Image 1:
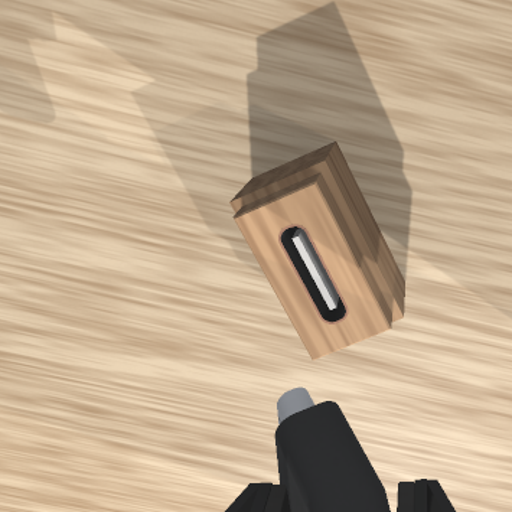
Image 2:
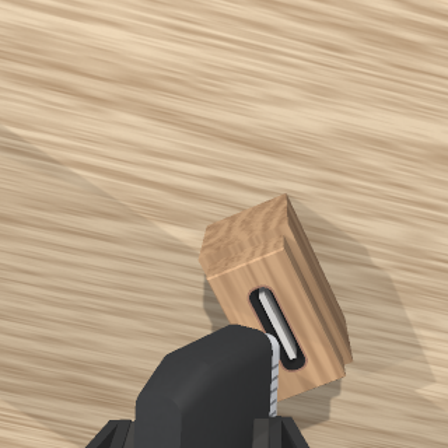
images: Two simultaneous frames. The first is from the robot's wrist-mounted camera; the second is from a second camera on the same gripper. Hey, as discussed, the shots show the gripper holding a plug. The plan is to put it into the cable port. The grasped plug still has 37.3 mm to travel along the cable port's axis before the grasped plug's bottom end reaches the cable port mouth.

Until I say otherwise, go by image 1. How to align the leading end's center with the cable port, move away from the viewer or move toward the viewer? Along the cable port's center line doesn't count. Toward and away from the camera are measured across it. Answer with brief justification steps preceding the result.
Image 1: leading end at [295, 436], cable port at [313, 275]
Image 2: leading end at [264, 400], cable port at [277, 329]
Let g be the gap along the axis, d the offset away from image 1's camera, and s the offset to the right in image 1
s ≈ 5.9 mm
In image 1 it looks 25.4 mm out along the axis: 0.45 g + 0.89 d - 0.04 s = 25.4
In image 2 it looks 11.5 mm out along the axis: 0.56 g - 0.78 d - 0.27 s = 11.5
Solving: g = 37.3 mm, d = 10.0 mm
Answer: toward
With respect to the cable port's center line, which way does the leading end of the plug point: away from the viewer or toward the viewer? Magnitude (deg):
toward, 5 degrees
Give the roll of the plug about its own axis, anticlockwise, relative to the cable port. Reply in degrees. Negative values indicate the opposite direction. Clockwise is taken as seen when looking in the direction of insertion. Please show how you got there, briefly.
Across its leading end, its midline runs from [280, 443] to [309, 430]
Matched to the cable port, that would run from [281, 446] to [308, 427]
So it's rolled about 23° clockwise
Answer: -23
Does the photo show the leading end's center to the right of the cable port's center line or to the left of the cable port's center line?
right
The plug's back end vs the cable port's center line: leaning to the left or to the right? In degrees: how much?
right, 34 degrees
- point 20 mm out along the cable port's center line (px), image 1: [296, 321]
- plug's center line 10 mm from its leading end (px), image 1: [318, 487]
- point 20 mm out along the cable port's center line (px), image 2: [278, 388]
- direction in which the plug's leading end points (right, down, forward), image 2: [0.49, 0.02, 0.87]
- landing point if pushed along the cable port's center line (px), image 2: [267, 286]
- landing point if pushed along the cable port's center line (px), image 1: [327, 323]
